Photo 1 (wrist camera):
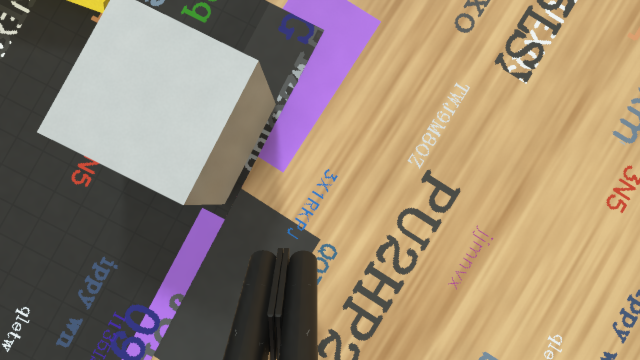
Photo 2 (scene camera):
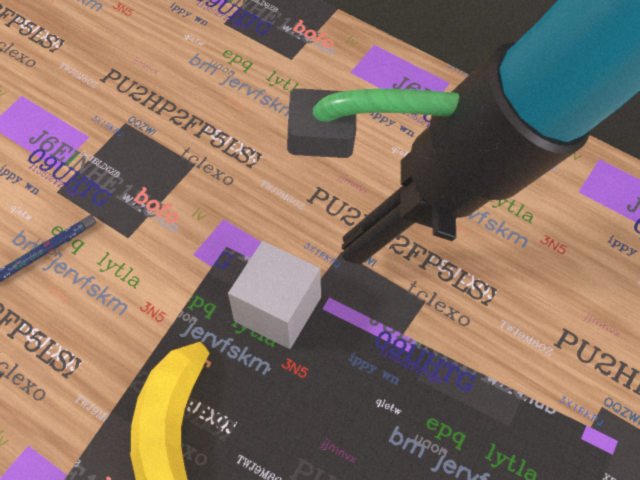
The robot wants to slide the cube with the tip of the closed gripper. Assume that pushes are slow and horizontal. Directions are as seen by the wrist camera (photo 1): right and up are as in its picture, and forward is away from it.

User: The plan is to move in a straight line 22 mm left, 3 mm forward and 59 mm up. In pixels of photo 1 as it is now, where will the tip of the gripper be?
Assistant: [222, 99]

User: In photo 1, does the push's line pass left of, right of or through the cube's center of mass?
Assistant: Right of it

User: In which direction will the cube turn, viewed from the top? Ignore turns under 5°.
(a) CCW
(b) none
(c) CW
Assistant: a

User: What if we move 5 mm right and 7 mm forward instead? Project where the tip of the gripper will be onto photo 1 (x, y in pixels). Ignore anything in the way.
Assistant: [299, 263]

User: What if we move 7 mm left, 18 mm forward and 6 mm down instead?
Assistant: [270, 272]

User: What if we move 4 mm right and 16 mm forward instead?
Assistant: [299, 258]
